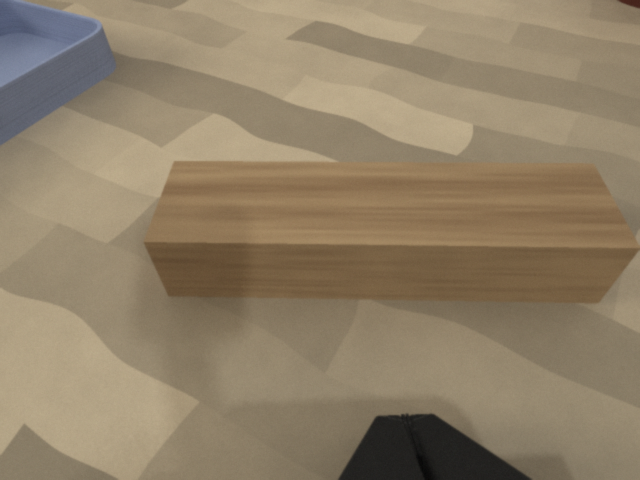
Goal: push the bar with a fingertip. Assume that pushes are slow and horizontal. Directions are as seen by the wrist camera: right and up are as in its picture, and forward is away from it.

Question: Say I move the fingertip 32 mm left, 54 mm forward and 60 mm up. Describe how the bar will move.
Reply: It slides, and turns clockwise by about 25° (seen from above).

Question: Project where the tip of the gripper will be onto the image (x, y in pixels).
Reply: (294, 208)
